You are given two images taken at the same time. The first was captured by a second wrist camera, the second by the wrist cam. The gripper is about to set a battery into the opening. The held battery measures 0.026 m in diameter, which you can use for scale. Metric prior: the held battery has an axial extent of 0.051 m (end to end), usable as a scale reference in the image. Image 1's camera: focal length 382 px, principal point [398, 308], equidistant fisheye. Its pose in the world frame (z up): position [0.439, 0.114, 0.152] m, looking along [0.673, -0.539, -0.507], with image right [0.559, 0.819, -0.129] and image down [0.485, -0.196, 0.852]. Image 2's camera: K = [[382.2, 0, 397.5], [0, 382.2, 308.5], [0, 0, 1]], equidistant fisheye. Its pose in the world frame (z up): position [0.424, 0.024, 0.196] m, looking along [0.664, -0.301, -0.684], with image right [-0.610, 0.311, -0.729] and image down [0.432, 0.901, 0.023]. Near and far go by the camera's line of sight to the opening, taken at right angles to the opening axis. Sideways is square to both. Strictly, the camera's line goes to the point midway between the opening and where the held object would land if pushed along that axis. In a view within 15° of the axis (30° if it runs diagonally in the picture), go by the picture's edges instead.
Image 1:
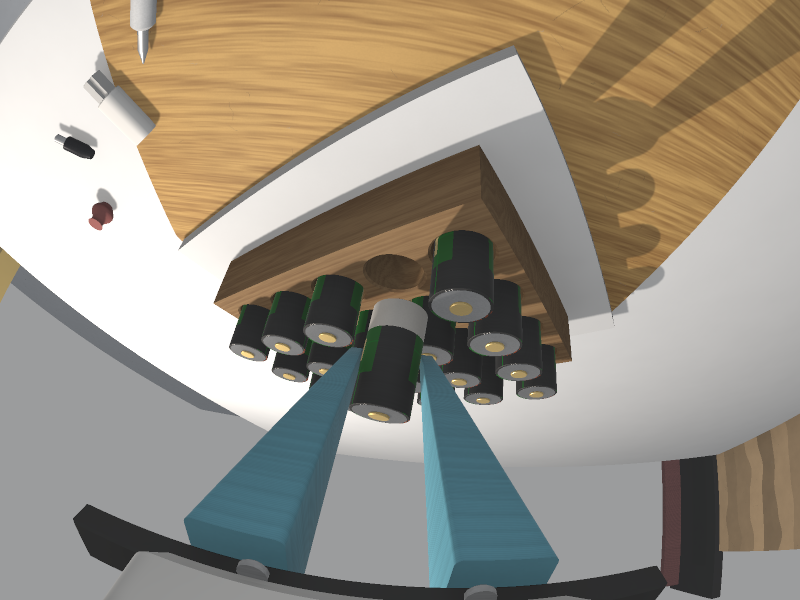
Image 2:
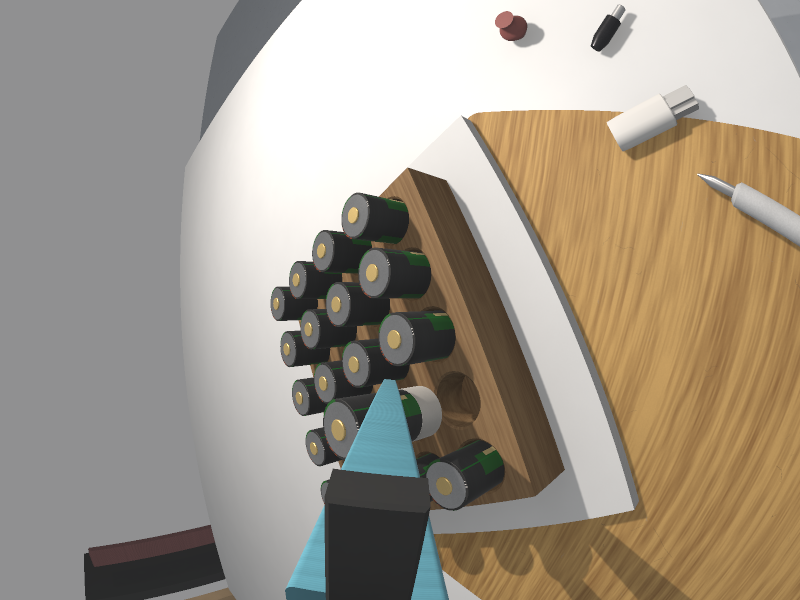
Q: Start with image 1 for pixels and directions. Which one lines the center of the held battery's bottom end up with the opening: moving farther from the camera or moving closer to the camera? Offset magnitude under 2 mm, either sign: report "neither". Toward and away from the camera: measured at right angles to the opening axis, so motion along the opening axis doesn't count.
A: Closer
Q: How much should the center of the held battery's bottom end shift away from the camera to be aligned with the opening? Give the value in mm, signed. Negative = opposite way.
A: -8
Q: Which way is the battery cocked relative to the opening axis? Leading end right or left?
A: Right
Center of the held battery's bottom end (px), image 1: [400, 313]
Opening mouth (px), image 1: [394, 274]
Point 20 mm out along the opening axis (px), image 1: [388, 310]
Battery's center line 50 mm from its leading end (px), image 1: [379, 414]
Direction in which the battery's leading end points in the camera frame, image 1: [0.18, -0.84, 0.52]
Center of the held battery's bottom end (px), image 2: [422, 411]
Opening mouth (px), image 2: [456, 400]
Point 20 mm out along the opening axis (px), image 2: [429, 409]
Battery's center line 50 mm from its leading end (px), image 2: [339, 429]
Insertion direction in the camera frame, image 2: [0.73, -0.02, 0.68]
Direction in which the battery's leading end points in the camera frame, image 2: [0.71, 0.03, 0.70]
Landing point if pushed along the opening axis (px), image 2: [443, 404]
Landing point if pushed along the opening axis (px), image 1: [404, 285]
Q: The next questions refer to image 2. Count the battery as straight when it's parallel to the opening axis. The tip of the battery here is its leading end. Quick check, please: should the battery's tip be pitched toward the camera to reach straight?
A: Yes
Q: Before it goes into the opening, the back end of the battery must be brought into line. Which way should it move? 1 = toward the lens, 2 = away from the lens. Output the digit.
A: 2
